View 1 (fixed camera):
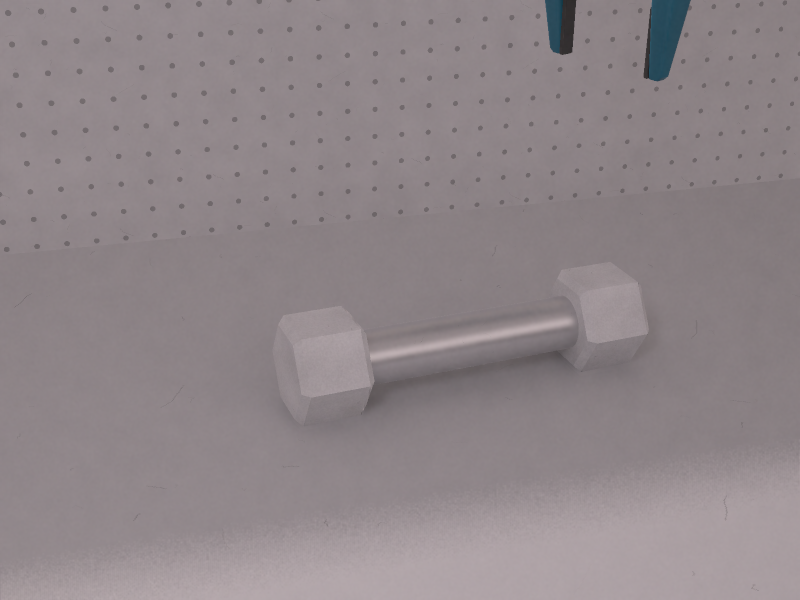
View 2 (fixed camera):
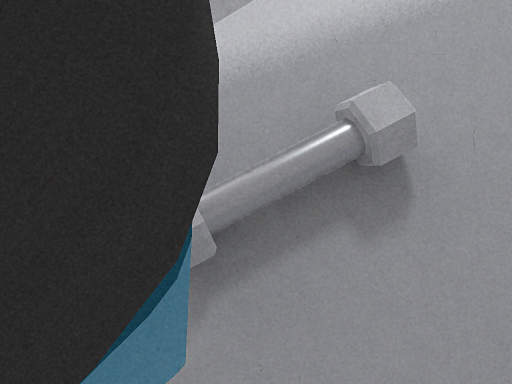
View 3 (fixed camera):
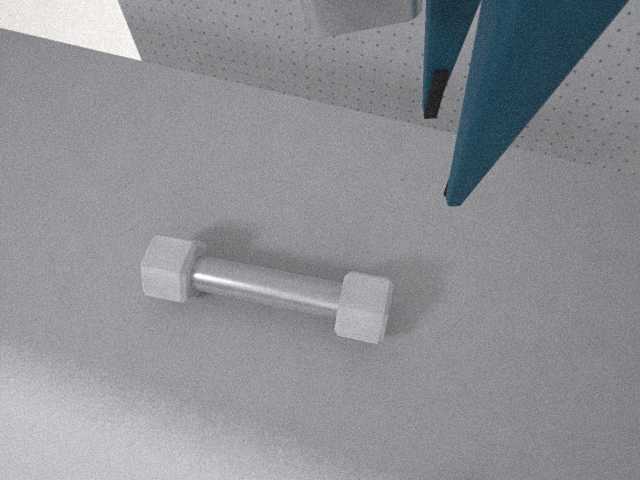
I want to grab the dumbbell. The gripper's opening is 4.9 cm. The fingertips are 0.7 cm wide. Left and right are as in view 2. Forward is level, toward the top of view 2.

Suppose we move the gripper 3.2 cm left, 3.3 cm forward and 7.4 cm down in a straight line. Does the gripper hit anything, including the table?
No.
